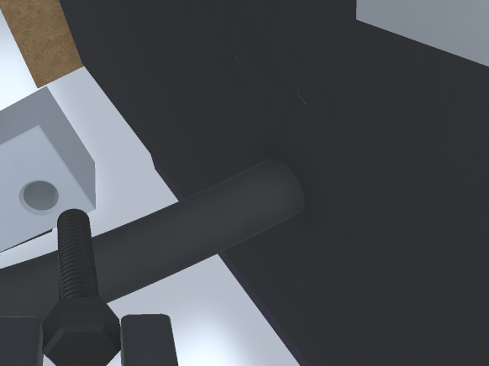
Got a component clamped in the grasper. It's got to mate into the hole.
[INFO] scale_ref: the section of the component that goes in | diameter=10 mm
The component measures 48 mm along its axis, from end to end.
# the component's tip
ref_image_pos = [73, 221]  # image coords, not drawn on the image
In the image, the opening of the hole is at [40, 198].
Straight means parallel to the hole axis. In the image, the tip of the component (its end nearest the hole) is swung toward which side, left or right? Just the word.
left
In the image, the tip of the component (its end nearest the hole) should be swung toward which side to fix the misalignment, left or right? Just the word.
right
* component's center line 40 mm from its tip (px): [80, 324]
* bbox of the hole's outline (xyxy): [22, 183, 58, 212]
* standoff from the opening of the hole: 12 mm
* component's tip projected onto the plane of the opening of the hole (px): [74, 197]
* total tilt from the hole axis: 4.1°
